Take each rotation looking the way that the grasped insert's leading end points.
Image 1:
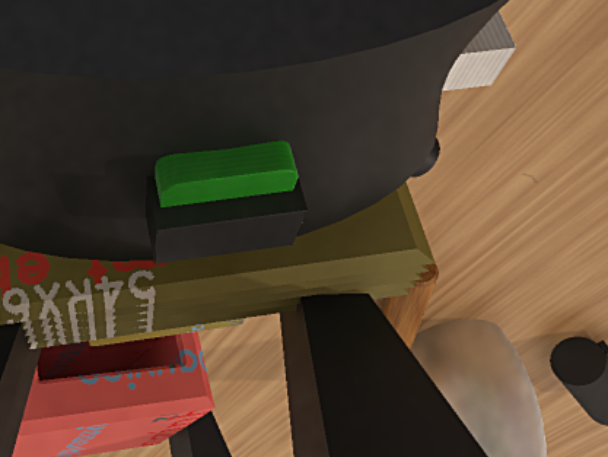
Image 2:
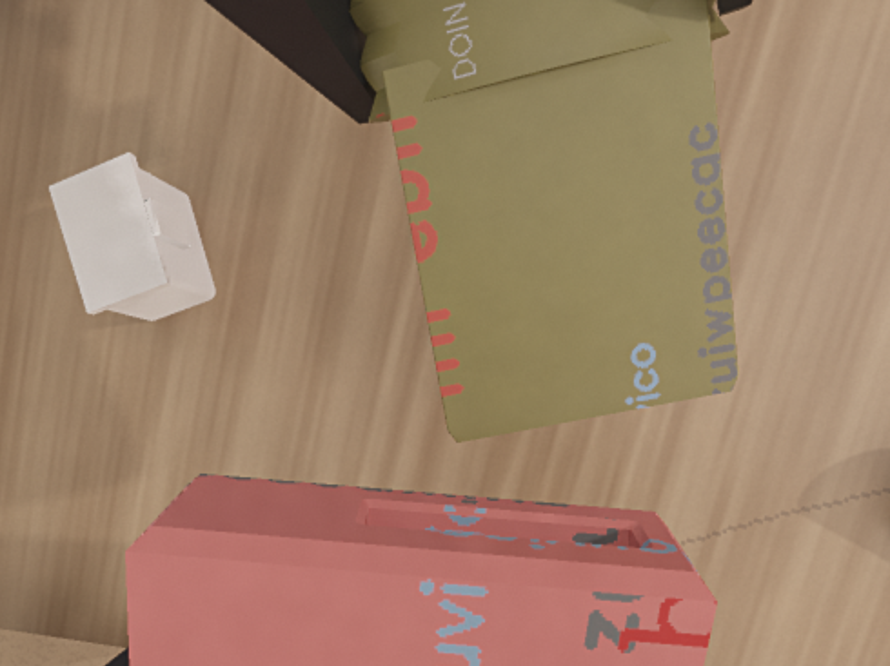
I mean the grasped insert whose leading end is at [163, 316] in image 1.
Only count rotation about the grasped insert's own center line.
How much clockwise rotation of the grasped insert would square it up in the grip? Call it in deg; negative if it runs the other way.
14
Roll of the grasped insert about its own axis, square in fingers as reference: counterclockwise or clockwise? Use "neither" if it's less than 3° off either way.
Counterclockwise
